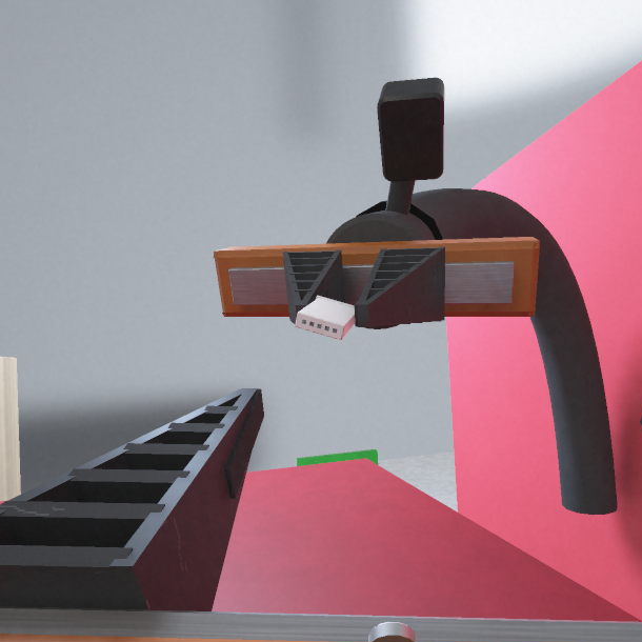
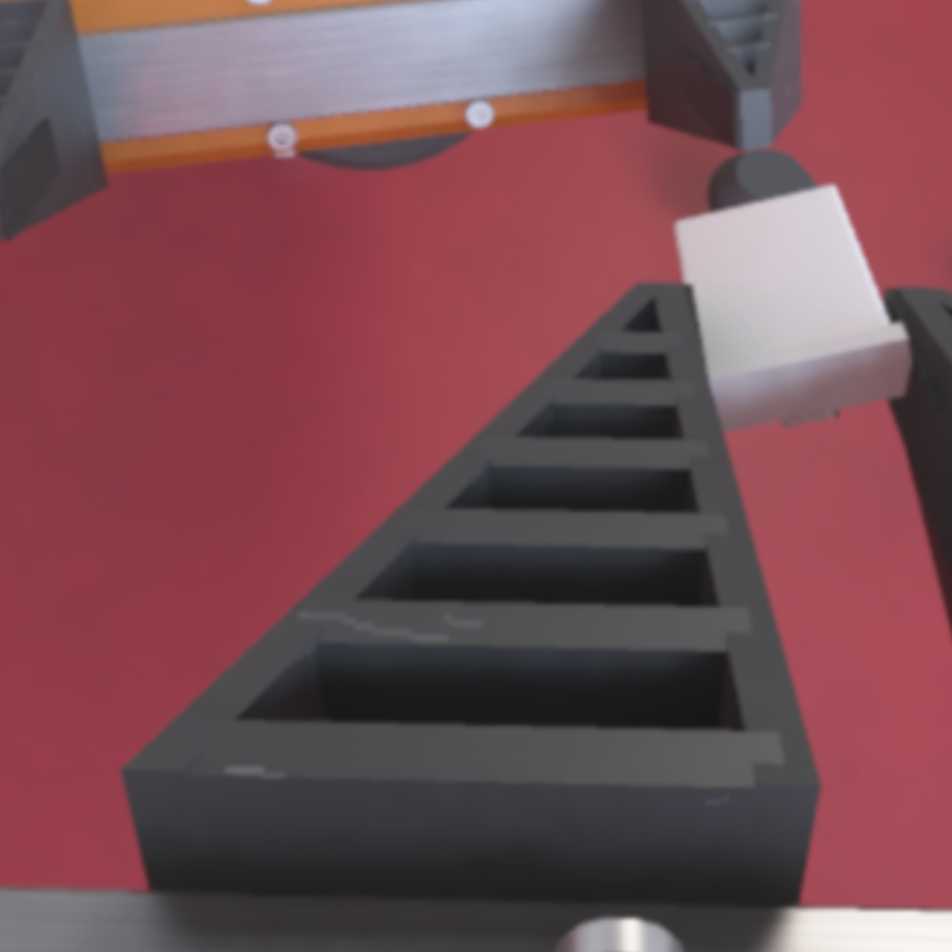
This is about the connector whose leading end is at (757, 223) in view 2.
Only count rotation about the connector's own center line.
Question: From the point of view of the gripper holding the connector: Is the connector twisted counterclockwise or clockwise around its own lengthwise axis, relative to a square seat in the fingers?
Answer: counterclockwise
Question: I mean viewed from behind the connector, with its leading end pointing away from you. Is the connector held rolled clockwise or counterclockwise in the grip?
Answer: counterclockwise
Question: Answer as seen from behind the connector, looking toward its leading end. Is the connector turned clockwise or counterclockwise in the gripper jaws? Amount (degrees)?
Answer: counterclockwise, 16°
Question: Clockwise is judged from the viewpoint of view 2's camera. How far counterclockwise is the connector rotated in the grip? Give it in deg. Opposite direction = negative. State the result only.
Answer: 16
